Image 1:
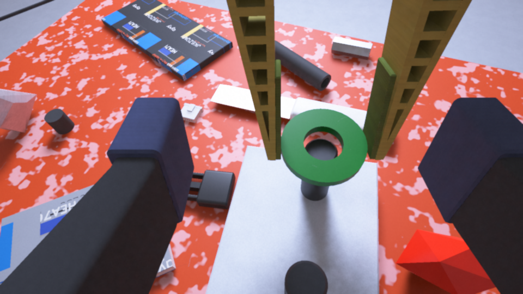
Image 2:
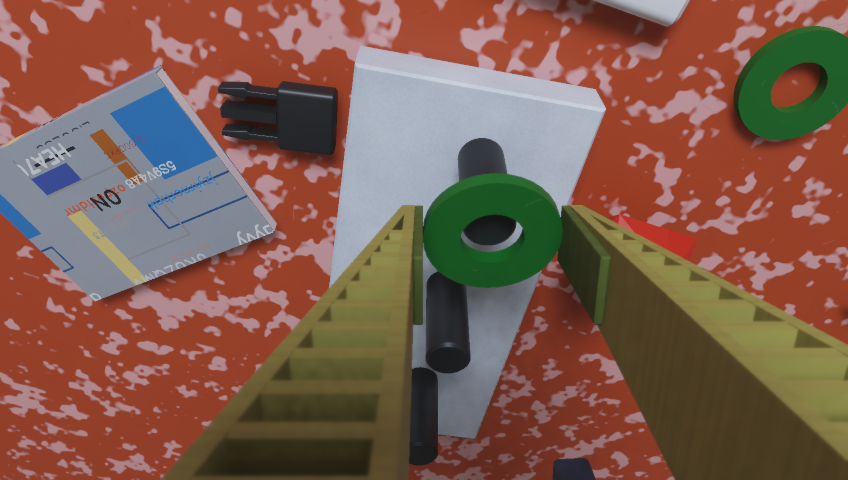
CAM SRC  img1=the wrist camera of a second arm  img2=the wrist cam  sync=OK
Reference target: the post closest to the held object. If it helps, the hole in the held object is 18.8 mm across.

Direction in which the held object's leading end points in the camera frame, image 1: [0.05, 0.50, 0.87]
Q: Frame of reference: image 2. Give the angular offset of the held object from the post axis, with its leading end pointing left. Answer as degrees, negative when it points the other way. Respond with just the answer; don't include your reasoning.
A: 0
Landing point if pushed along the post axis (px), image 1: (321, 149)
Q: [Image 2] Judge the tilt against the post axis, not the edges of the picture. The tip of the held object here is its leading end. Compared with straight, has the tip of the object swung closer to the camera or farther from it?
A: closer
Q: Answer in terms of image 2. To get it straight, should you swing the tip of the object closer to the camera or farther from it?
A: farther
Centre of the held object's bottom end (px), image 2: (491, 228)
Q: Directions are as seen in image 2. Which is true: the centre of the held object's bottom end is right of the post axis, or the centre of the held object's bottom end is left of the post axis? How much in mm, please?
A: 0 mm
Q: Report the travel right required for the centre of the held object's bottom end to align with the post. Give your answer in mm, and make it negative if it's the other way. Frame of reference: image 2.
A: 0
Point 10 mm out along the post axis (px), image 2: (492, 246)
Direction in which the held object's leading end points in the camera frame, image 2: [0.00, -0.66, 0.75]
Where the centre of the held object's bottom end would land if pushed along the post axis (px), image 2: (490, 225)
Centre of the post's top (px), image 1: (321, 150)
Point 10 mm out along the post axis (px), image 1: (323, 138)
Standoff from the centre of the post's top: 2 mm
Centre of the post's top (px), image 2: (489, 226)
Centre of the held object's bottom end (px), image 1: (322, 147)
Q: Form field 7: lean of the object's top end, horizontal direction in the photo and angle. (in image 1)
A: Right, 2°
